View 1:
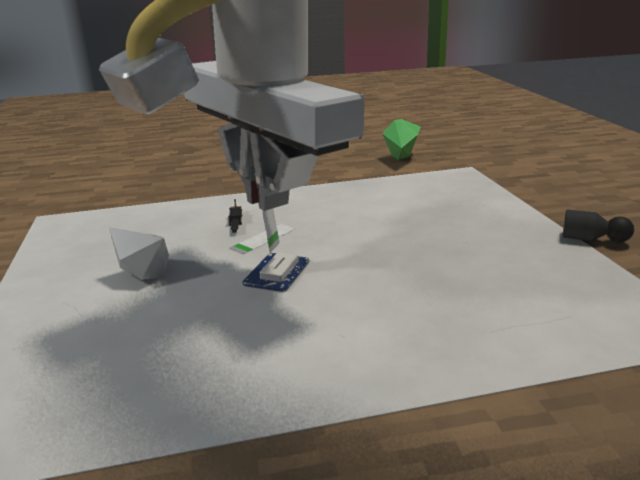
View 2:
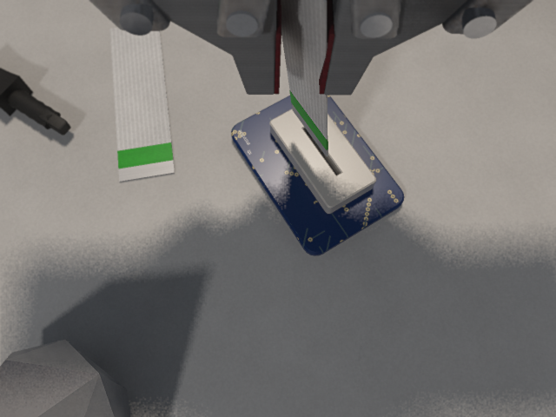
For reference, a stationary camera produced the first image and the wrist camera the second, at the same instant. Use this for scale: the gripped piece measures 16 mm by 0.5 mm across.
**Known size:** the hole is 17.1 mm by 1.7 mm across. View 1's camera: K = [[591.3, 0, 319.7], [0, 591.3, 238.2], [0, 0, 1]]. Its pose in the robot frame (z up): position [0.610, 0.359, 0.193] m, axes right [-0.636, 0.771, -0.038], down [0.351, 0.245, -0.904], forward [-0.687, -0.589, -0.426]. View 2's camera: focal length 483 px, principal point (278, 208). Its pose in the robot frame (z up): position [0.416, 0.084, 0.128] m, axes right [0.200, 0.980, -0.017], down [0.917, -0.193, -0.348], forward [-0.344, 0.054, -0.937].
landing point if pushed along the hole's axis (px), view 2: (308, 150)
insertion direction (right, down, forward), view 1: [0.04, 0.90, 0.43]
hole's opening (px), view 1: (279, 263)
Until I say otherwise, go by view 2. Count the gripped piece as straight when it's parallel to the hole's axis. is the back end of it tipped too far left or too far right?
left
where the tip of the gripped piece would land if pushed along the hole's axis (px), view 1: (275, 261)
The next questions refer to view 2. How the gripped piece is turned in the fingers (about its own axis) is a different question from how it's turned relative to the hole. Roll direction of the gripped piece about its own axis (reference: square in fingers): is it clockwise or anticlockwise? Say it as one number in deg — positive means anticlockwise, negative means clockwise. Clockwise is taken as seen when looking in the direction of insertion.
+32
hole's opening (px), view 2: (321, 149)
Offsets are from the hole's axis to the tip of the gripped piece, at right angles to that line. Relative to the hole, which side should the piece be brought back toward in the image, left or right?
Right
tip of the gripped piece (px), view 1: (274, 248)
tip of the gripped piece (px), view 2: (310, 132)
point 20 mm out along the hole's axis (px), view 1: (277, 236)
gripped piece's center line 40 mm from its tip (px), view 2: (301, 33)
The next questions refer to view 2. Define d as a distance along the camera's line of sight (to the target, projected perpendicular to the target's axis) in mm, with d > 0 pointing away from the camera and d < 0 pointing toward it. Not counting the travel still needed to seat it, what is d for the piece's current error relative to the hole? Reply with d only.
-0.8
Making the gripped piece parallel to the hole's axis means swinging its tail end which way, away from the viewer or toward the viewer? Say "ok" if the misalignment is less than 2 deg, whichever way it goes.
away
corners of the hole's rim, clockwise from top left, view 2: (302, 128), (307, 125), (341, 172), (336, 175)
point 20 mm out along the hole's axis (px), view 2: (327, 110)
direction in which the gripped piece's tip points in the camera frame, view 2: [0.10, 0.29, 0.95]
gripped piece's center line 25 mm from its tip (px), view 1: (268, 213)
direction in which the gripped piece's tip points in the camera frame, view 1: [0.13, 0.91, 0.39]
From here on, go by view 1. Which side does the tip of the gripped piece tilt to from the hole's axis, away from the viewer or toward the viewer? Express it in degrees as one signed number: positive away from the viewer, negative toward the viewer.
-2
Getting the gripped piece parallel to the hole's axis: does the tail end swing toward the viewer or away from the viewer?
toward
